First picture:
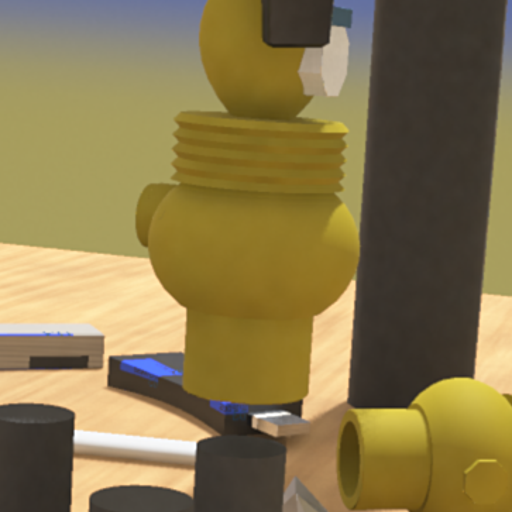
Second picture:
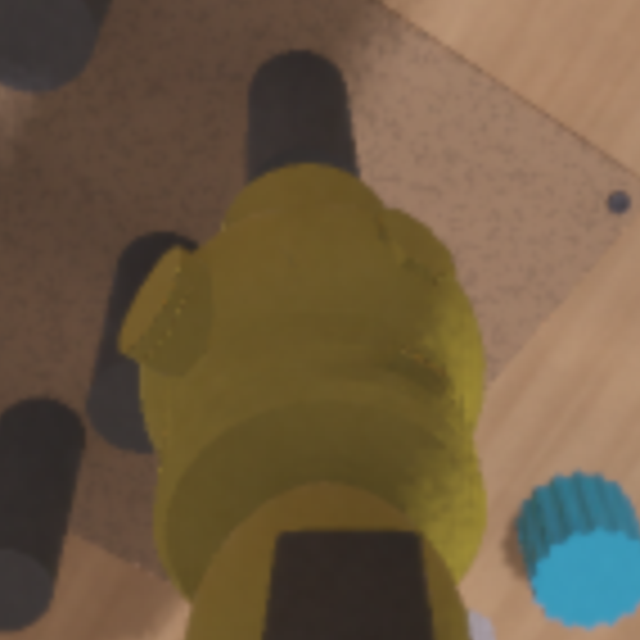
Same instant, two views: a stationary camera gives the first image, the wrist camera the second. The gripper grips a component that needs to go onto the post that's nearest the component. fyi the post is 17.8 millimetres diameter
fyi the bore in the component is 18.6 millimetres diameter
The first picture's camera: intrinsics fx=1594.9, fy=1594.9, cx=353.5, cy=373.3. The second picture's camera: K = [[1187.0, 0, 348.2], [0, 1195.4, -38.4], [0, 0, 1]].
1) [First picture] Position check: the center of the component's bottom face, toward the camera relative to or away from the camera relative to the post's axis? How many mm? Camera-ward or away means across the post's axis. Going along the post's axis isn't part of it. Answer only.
0.0 mm
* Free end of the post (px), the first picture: (241, 446)
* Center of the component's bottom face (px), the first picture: (245, 390)
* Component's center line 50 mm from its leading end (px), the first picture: (261, 130)
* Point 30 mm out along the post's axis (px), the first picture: (251, 294)
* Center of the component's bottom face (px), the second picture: (306, 242)
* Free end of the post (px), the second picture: (304, 201)
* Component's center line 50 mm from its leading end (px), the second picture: (320, 512)
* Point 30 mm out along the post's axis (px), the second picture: (310, 323)
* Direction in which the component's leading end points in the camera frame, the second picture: [-0.06, -0.31, 0.95]
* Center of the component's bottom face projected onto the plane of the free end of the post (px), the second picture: (304, 201)
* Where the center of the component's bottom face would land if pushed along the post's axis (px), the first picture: (242, 446)

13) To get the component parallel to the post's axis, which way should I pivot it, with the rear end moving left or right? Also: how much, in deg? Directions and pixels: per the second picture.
0 degrees
